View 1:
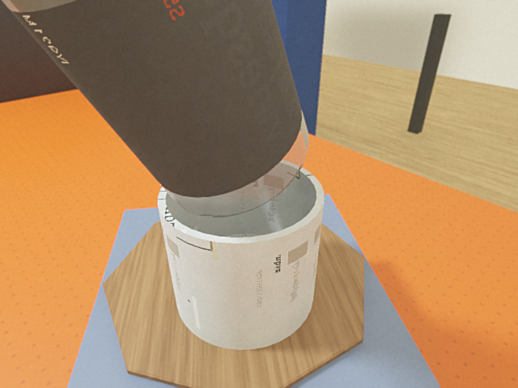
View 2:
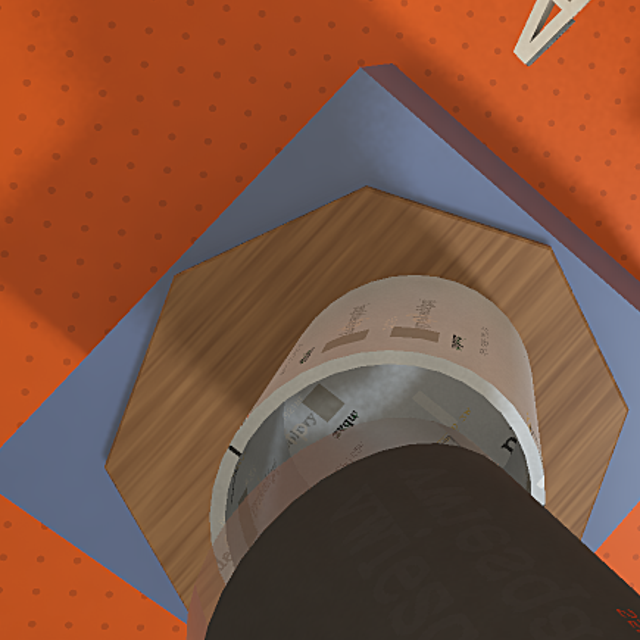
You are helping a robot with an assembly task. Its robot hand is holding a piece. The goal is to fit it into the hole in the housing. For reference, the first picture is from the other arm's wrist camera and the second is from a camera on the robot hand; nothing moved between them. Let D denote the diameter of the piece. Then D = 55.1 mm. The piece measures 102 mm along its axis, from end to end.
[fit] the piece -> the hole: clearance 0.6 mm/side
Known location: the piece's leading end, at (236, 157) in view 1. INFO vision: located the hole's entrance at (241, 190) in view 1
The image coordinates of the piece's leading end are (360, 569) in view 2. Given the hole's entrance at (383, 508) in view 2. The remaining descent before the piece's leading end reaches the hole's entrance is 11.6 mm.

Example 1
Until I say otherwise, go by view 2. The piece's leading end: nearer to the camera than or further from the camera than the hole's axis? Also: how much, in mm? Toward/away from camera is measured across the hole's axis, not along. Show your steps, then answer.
View 2: leading end at (360, 569), hole at (383, 508)
View 1: leading end at (236, 157), hole at (241, 190)
Let g be the gap along the axis, d the offset away from view 2's camera, and s the offset to the right in view 2
s ≈ -1.4 mm
In view 2 it looks 9.8 mm out along the axis: 0.5 g + 0.87 d + 0.01 s = 9.8
In view 1 it looks 12.3 mm out along the axis: 0.85 g + 0.44 d - 0.28 s = 12.3
Solving: g = 11.6 mm, d = 4.6 mm
Final answer: Further, 4.6 mm
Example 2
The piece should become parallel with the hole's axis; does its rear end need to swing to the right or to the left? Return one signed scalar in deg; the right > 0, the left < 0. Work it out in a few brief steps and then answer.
Leading end at (360, 569)
10 mm back along its center line: (379, 600)
If it were straight, that would be at (350, 606)
The difference has a component of 27.1 px to the right
At about 6.17 px/mm, that's 27.1 / 6.17 = 4.4 mm
Its rear end leans asin(4.4 / 10) = 26° that way, so its leading end points to the left
Final answer: -26
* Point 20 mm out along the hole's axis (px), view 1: (239, 141)
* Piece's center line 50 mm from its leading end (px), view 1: (170, 32)
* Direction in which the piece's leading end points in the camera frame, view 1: [0.30, 0.58, 0.76]
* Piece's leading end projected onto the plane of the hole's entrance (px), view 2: (369, 531)
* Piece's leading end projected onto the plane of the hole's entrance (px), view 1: (237, 184)
